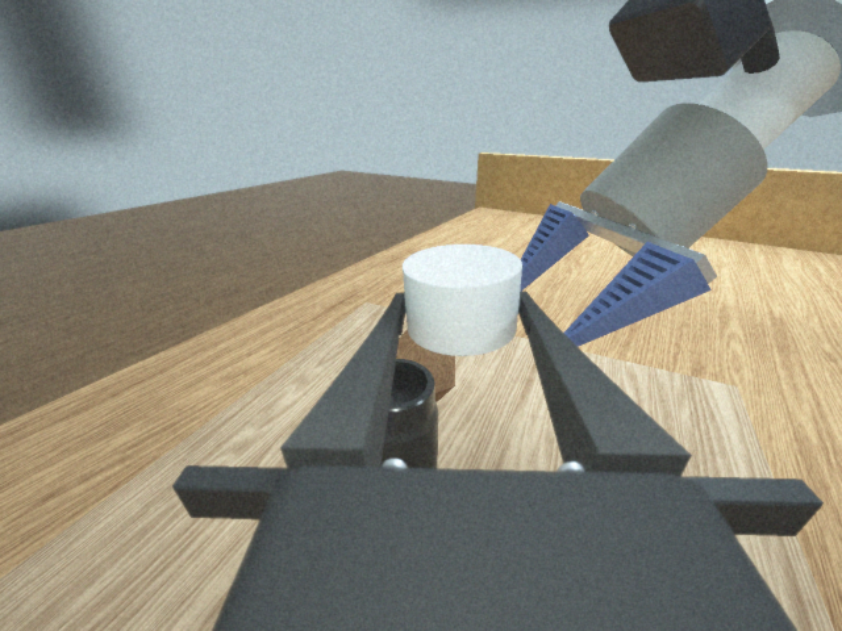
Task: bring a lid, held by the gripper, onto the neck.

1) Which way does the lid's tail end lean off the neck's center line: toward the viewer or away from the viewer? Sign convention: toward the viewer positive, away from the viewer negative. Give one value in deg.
-0.6
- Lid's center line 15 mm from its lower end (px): (461, 294)
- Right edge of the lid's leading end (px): (515, 323)
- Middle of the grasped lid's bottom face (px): (461, 325)
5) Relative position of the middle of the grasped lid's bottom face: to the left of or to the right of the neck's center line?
Right
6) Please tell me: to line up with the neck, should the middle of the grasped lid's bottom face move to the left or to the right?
Left
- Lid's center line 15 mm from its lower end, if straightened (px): (462, 294)
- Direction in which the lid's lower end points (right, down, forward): [0.05, 0.88, 0.48]
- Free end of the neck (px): (394, 381)
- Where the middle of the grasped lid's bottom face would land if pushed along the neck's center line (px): (457, 399)
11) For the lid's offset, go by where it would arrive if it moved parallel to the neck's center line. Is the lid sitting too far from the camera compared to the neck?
No
